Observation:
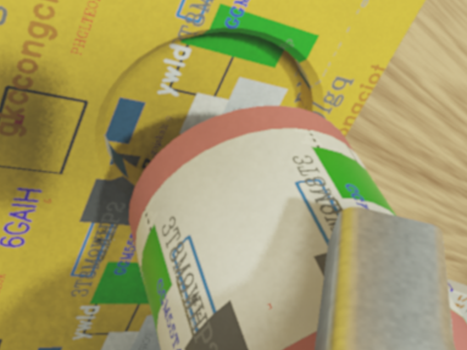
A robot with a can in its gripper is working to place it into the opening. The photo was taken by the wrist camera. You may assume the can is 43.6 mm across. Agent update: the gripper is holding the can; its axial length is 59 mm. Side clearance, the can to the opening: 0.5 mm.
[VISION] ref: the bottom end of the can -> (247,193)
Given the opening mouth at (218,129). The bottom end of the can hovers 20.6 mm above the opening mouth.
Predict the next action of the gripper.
It's lined up and straight, so push it straight in.
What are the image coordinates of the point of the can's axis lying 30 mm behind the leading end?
(301,313)
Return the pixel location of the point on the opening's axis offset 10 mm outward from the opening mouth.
(231,158)
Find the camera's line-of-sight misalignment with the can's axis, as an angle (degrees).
46°
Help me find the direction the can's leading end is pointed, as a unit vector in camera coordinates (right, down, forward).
[-0.44, -0.63, 0.64]
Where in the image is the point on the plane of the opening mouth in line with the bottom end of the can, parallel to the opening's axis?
(218,129)
